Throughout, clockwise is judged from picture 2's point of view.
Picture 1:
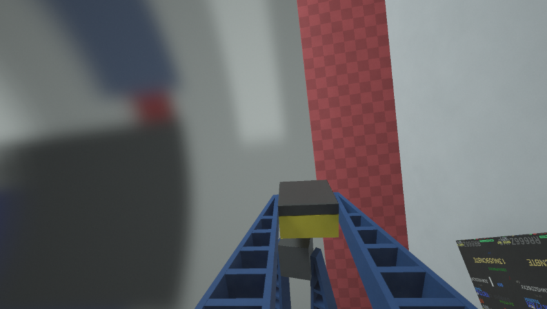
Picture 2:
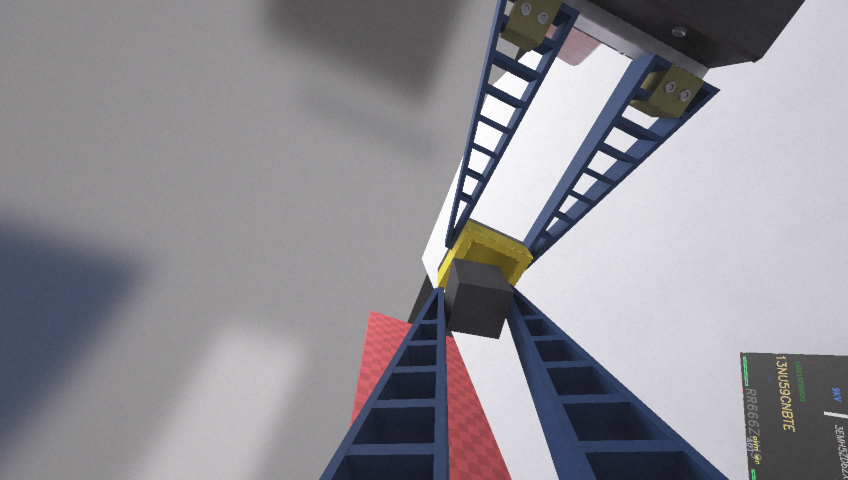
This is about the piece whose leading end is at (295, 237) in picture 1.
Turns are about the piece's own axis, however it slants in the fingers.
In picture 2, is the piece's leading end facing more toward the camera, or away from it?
Away
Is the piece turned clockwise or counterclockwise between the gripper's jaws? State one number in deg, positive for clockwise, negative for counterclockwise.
16
